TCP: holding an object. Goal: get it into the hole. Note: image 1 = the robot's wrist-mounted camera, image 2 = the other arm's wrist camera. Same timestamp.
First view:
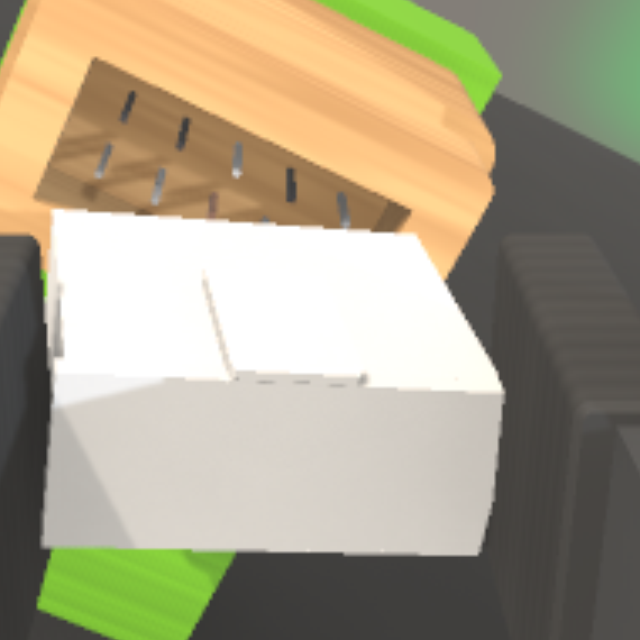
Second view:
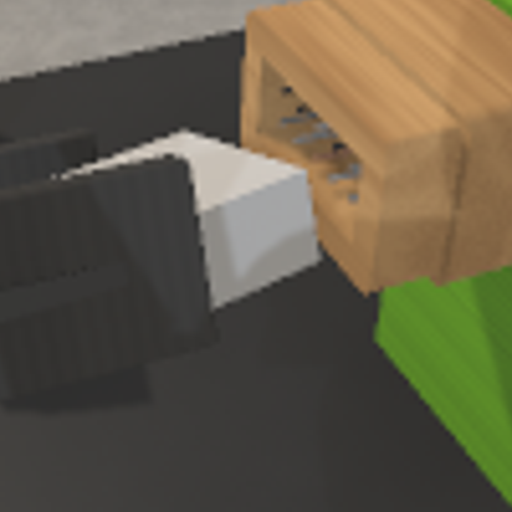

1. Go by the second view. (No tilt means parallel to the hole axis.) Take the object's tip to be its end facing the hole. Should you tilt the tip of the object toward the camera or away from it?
toward
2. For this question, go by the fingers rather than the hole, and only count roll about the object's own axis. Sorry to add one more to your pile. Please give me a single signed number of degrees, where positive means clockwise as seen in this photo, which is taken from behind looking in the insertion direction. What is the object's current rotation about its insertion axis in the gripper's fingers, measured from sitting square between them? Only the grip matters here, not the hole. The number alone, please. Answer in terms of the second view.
8
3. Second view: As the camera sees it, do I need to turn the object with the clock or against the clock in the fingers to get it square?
against
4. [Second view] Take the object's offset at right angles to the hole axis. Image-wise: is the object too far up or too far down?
Too far down
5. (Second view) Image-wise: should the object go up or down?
Up
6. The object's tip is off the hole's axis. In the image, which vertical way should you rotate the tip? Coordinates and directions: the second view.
Down
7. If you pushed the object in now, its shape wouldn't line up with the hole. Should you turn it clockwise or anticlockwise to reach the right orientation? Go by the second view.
Turn it clockwise.
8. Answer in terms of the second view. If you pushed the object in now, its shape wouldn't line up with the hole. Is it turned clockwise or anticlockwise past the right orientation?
It's turned anticlockwise past it.
